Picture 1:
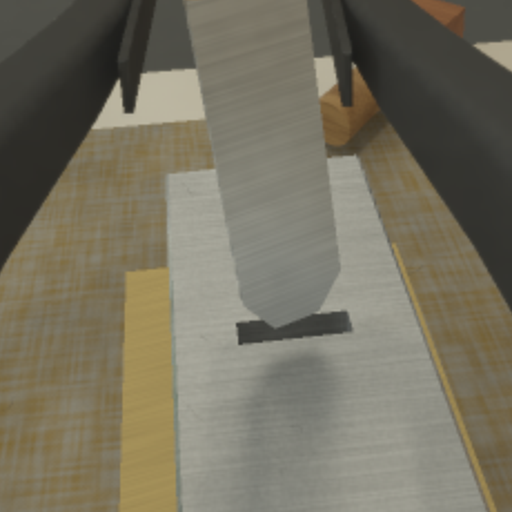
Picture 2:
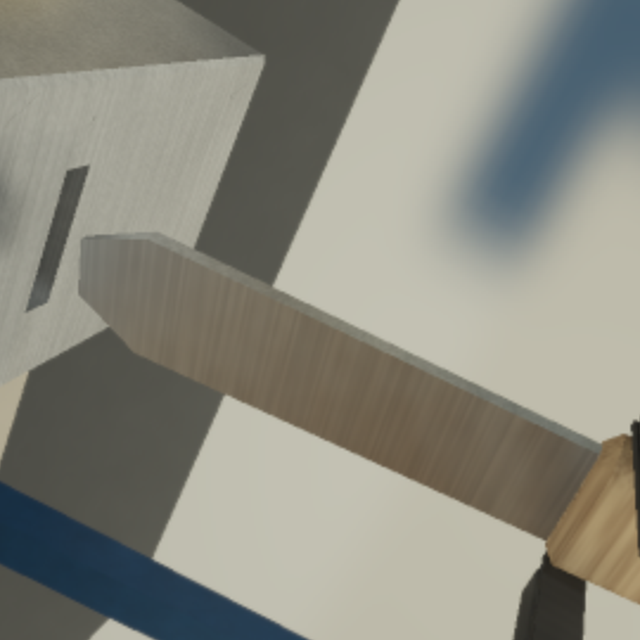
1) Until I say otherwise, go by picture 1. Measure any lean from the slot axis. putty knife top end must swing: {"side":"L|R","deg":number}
{"side":"R","deg":5}

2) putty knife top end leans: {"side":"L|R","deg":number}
{"side":"L","deg":5}

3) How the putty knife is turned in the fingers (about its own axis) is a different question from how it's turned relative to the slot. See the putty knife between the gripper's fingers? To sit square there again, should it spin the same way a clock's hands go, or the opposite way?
It should spin the same way as a clock's hands, by 19°.

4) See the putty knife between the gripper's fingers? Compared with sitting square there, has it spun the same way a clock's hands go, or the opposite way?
It has spun the opposite way to a clock's hands, by 19°.

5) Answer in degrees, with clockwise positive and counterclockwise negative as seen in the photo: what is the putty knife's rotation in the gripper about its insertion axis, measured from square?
-19°

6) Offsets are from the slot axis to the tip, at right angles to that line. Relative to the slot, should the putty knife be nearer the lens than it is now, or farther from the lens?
Farther

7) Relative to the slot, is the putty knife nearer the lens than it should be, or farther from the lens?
Nearer

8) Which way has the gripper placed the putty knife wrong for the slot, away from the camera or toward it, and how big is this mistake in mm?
Toward the camera, 2.1 mm.

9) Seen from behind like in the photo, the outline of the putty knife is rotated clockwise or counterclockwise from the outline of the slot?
counterclockwise

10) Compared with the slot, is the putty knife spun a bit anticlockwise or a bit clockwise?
anticlockwise

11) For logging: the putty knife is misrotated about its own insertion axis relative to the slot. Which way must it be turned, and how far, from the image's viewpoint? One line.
clockwise 13 degrees
